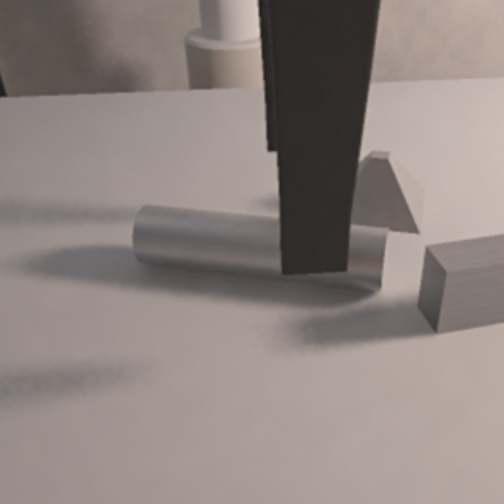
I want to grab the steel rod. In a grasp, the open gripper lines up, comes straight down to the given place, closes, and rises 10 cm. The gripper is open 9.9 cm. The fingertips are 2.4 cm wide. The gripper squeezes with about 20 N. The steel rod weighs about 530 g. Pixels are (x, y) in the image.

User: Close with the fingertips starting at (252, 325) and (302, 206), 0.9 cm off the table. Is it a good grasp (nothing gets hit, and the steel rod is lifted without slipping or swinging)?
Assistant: Yes.
